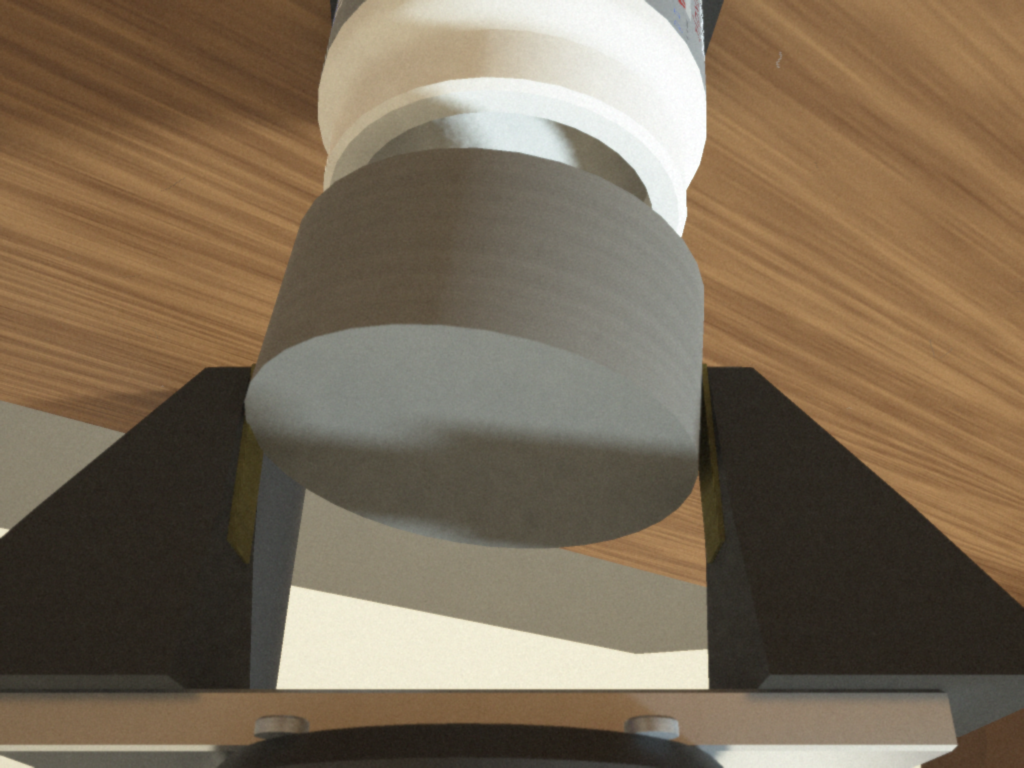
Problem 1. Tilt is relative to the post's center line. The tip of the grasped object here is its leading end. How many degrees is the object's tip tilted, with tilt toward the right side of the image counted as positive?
4°
